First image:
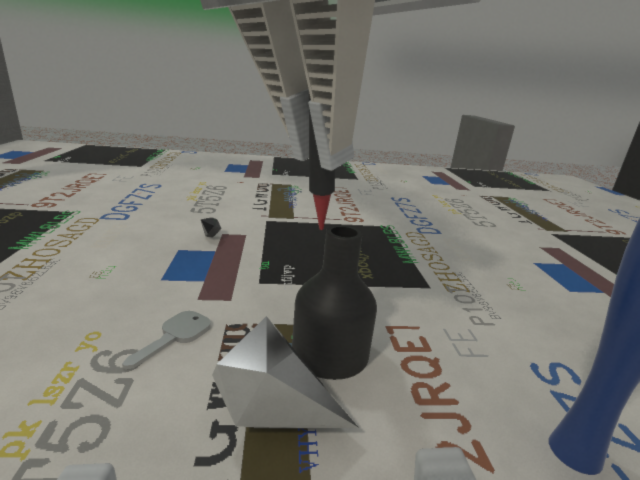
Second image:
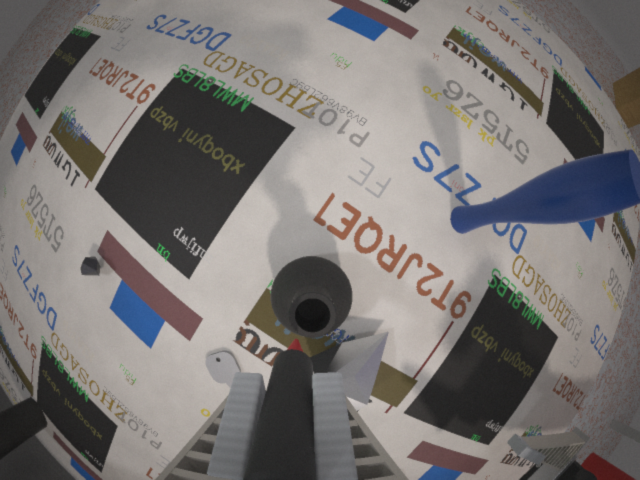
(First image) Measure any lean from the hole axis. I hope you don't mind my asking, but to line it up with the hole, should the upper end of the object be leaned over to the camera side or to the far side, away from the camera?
Far side
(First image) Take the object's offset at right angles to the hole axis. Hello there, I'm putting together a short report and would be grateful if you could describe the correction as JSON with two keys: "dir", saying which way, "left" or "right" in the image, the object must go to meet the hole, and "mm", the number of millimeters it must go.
{"dir": "right", "mm": 12.3}
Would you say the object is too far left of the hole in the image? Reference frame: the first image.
Yes
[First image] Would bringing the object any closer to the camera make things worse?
Yes
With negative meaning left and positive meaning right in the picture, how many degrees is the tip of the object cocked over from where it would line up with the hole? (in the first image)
4°
